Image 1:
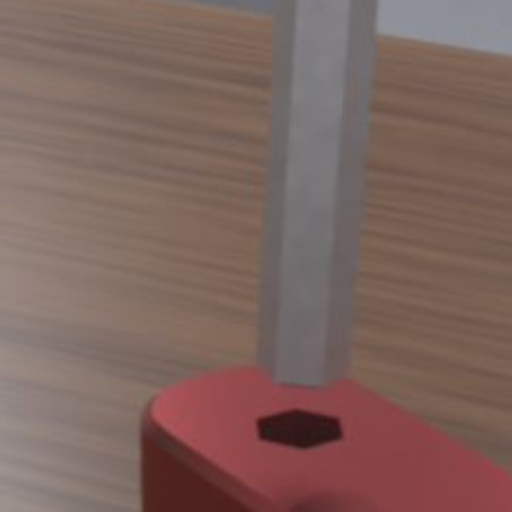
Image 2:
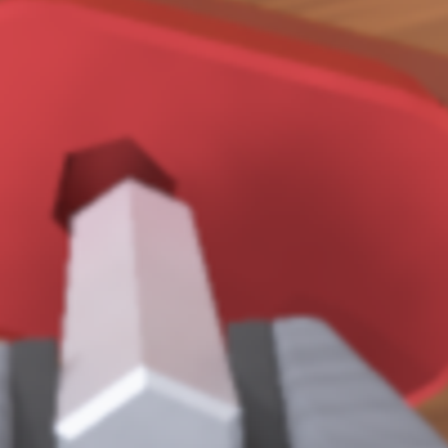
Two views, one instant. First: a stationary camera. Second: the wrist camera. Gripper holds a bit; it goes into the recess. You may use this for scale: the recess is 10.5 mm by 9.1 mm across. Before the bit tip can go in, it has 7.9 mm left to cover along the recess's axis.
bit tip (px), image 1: [302, 371]
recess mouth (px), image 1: [299, 428]
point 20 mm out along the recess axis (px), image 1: [303, 252]
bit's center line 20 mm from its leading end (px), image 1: [313, 192]
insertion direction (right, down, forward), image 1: [-0.05, 0.89, 0.46]
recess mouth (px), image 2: [113, 200]
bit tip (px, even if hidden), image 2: [134, 243]
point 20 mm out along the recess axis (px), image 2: [97, 241]
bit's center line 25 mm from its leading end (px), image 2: [140, 312]
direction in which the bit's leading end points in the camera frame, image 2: [-0.05, -0.24, 0.97]
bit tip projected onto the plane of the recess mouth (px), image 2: [139, 227]
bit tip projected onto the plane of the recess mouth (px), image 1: [300, 440]

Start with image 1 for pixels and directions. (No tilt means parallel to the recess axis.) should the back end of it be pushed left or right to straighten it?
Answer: left

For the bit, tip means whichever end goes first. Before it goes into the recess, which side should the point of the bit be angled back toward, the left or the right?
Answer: It should be angled back toward the right.

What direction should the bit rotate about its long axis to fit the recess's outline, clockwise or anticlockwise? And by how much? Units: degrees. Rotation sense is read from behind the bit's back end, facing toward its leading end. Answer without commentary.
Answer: 20 deg clockwise

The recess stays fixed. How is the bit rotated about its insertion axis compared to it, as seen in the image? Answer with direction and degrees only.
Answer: counterclockwise 20 degrees

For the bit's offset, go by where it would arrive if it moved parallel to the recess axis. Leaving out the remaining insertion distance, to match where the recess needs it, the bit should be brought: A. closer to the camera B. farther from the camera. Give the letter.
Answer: B

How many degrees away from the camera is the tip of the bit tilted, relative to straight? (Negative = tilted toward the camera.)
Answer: 3°

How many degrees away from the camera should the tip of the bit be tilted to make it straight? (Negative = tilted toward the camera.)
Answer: -3°

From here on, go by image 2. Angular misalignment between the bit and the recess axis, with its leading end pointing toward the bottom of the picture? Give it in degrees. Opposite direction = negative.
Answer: -1

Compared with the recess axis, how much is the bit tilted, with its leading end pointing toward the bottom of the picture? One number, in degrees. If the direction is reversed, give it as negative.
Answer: -1
